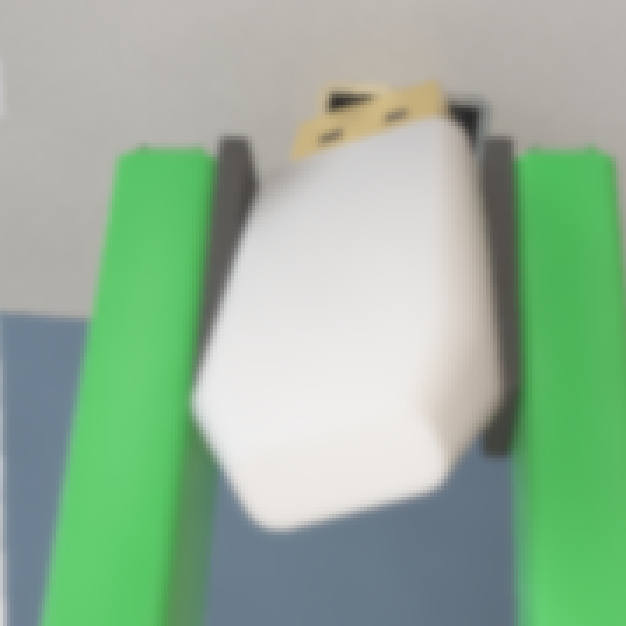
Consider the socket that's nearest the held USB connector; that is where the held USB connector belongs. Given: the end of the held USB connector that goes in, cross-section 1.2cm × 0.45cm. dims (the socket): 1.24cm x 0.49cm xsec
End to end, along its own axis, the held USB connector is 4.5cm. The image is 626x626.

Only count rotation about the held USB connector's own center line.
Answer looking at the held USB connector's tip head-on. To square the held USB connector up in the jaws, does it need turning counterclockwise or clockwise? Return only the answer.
Counterclockwise
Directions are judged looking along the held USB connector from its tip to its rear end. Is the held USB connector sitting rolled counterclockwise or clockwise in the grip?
Clockwise
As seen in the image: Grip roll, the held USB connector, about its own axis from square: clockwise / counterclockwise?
Counterclockwise
